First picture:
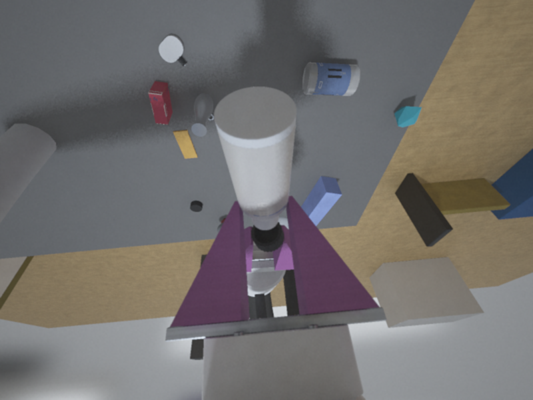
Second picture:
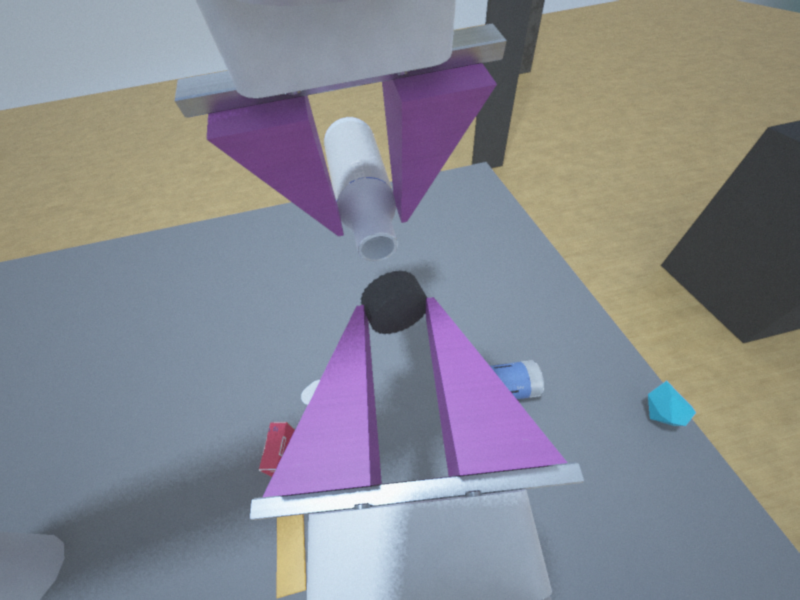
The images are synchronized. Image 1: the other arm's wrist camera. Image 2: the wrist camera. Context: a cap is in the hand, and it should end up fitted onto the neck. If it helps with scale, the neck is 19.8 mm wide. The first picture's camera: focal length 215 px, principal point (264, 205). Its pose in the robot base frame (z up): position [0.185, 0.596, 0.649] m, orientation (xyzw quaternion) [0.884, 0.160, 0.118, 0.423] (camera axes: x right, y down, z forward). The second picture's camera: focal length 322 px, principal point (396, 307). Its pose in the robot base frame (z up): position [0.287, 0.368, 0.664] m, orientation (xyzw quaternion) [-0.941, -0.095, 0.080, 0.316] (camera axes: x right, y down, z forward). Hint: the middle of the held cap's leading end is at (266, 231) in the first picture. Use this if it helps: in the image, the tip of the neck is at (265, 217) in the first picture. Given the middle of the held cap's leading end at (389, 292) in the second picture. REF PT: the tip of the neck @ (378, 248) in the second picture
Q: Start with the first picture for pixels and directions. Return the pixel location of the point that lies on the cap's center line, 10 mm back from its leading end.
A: (268, 236)
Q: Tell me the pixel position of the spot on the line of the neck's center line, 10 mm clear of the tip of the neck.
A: (265, 223)
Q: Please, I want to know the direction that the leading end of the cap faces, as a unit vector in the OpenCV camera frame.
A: [-0.22, -0.53, -0.82]
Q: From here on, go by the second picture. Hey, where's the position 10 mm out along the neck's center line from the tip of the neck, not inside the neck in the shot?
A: (382, 264)
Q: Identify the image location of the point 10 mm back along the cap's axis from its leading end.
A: (397, 309)
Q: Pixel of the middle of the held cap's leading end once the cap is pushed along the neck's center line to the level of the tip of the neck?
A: (377, 249)
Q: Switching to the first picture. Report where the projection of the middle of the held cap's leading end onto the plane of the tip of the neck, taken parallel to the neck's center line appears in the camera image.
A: (264, 217)
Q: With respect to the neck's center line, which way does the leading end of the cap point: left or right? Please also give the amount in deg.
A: left, 10°
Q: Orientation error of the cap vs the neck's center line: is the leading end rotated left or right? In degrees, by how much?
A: left, 10°
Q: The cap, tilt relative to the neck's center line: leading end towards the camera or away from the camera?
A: away
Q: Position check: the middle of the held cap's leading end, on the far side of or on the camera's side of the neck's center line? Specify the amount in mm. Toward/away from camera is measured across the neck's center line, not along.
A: far side, 0.7 mm
